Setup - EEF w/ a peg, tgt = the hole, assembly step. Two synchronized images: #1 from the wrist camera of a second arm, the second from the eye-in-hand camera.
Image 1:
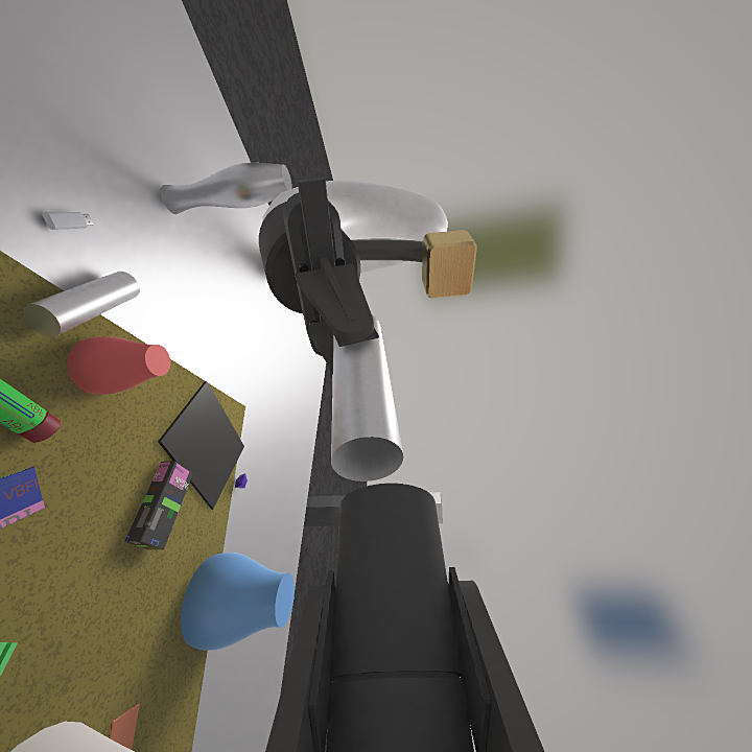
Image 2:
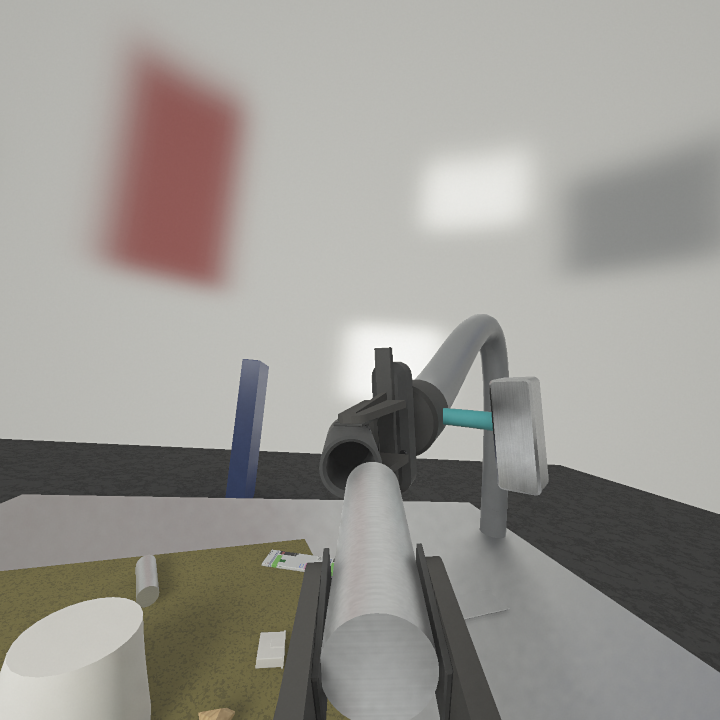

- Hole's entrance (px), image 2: (350, 467)
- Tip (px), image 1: (367, 460)
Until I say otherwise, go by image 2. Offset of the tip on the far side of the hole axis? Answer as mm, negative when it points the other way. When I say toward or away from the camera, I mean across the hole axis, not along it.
6
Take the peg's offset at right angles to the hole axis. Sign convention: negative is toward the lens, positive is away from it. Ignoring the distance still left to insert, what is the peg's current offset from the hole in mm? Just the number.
6
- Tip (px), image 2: (372, 488)
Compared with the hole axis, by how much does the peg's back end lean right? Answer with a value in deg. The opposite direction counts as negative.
-4
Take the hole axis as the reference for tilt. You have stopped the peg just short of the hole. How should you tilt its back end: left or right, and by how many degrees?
Right, 4°
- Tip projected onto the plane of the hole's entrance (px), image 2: (370, 478)
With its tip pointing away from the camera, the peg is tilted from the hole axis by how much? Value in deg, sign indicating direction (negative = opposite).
-3
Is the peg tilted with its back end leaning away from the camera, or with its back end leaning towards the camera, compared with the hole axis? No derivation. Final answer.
Away
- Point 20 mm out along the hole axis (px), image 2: (351, 483)
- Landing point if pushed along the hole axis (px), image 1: (367, 493)
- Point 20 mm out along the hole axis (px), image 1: (385, 450)
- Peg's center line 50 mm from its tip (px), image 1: (359, 362)
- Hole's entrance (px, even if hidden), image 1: (387, 506)
